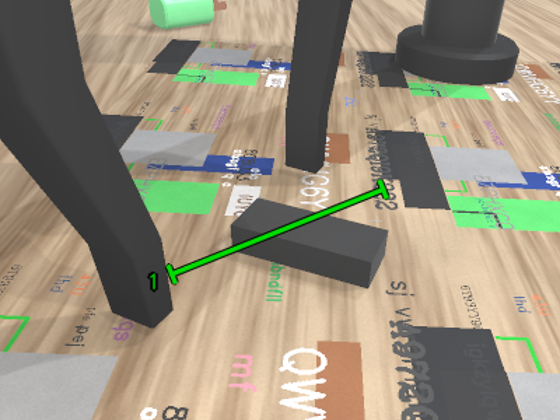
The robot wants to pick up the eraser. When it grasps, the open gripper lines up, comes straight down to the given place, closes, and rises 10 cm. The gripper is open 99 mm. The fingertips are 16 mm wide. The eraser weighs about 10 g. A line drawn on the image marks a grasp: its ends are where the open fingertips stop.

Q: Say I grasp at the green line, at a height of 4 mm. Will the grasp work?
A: Yes
